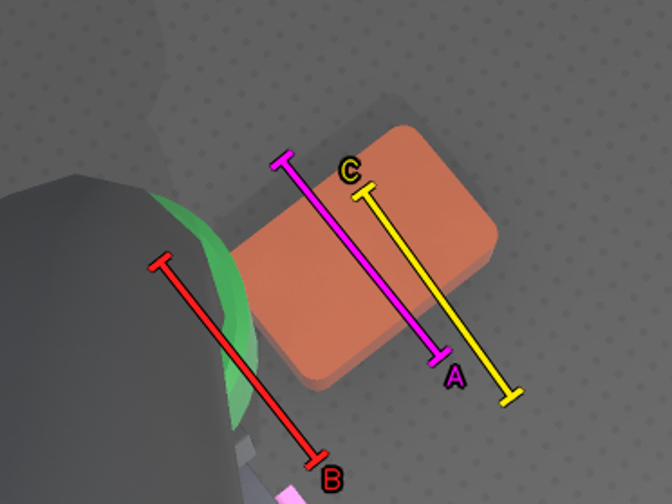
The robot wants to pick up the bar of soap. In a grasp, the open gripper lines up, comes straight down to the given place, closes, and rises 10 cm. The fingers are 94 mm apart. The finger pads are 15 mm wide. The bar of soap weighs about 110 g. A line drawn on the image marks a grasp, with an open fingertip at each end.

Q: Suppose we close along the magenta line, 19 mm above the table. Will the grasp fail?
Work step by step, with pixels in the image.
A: Open fingertips: (281, 160) and (439, 356)
Way in: clear.
The fingers overlap it by 8 mm from their tips.
Width at the pads: 57 mm
Once gripped, the pads press on it head-on.
Weight: about 110 g
Center of mass: (360, 258), 1 mm horizontally from the middle of where it's gripped
The pads can hold that.
Answer: No.
